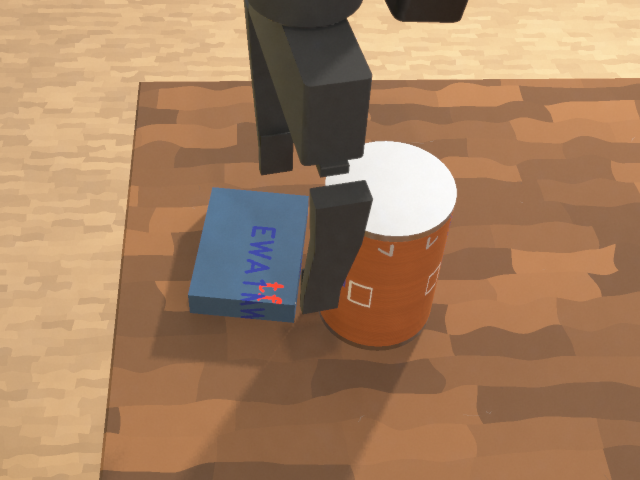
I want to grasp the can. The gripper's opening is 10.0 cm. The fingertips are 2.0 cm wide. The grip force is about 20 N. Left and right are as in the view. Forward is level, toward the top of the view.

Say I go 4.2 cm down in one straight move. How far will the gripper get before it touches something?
All the way
